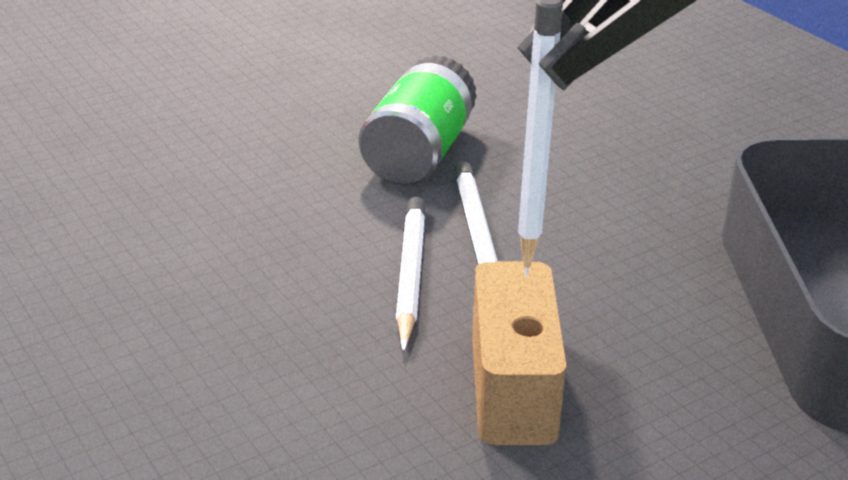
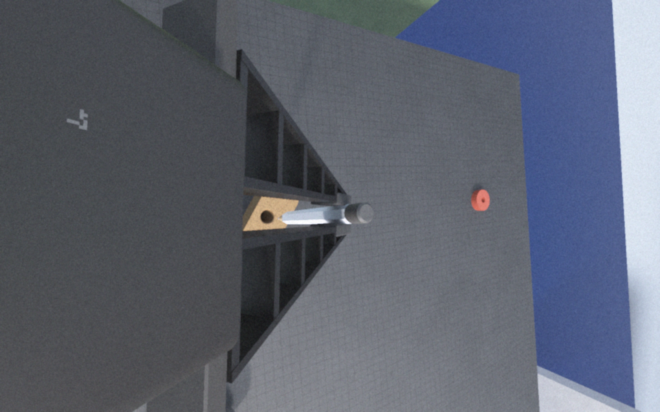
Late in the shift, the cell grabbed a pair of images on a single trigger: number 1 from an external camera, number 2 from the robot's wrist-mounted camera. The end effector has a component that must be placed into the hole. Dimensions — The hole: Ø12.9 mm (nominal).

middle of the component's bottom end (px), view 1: (526, 276)
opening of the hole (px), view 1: (528, 326)
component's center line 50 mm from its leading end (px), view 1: (534, 175)
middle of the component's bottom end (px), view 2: (278, 218)
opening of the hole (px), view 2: (267, 216)
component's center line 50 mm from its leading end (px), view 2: (301, 216)
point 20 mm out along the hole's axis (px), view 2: (273, 217)
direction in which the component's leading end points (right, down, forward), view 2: [-0.49, 0.06, 0.87]
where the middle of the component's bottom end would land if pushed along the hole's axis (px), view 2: (269, 217)
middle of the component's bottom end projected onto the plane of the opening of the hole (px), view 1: (522, 326)
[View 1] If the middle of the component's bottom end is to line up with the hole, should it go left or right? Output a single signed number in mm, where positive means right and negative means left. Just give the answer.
+2.5
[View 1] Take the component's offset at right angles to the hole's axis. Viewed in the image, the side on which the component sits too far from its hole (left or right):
Left
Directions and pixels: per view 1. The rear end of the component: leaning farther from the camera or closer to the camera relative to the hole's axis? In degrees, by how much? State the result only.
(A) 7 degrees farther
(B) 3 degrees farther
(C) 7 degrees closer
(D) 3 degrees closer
D
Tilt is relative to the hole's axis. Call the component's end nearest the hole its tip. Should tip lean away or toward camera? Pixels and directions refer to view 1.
toward
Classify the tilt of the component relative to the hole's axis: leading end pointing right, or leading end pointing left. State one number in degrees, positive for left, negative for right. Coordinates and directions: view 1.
0
